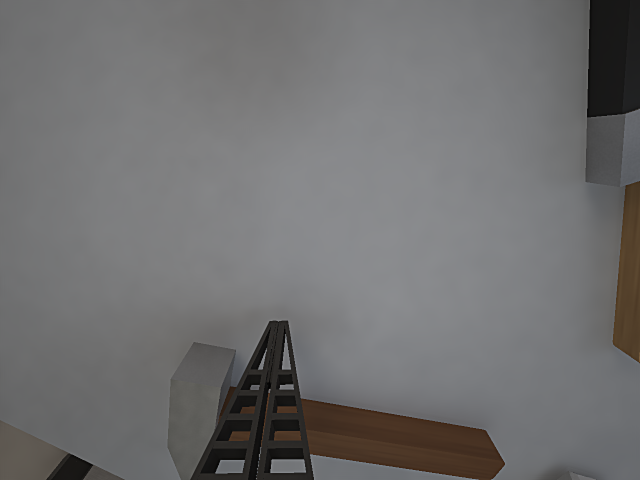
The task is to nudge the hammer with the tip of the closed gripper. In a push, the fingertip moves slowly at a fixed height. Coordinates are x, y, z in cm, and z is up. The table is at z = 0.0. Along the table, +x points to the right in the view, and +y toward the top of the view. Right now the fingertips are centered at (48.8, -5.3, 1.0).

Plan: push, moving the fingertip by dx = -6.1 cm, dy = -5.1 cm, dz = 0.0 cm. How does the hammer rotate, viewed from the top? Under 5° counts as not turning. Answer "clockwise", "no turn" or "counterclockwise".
counterclockwise

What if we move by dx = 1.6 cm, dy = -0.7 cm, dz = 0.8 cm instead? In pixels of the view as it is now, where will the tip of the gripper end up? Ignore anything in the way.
(313, 347)

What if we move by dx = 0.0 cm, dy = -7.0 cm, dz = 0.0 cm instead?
(286, 422)

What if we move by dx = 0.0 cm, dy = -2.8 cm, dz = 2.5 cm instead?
(274, 417)
